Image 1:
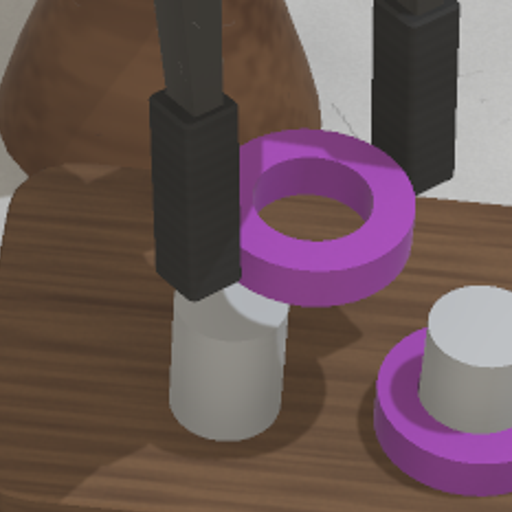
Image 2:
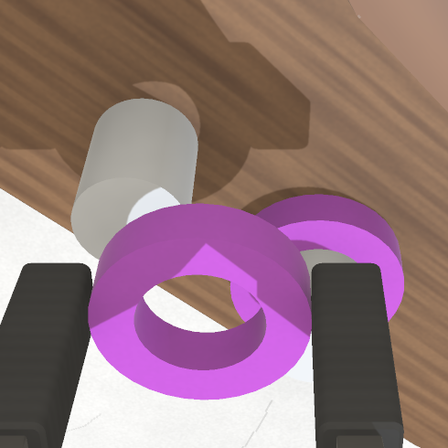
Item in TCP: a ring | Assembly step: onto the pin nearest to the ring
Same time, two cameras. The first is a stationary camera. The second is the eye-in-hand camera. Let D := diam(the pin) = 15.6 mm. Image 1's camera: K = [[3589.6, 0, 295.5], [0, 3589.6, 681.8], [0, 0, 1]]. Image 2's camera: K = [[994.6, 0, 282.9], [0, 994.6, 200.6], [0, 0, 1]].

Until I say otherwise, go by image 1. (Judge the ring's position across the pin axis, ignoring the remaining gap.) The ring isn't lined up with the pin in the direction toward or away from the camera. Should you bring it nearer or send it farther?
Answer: Nearer
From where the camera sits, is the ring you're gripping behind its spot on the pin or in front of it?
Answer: Behind
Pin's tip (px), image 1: (231, 300)
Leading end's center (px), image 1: (309, 236)
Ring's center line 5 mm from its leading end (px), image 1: (312, 208)
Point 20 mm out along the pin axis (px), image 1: (238, 191)
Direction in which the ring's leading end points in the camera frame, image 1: [-0.06, 0.63, 0.77]
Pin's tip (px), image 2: (129, 224)
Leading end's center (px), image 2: (203, 287)
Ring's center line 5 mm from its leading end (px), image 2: (201, 314)
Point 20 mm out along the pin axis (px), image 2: (108, 331)
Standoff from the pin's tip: 9 mm
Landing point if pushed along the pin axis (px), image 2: (208, 242)
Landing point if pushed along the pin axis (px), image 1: (305, 284)
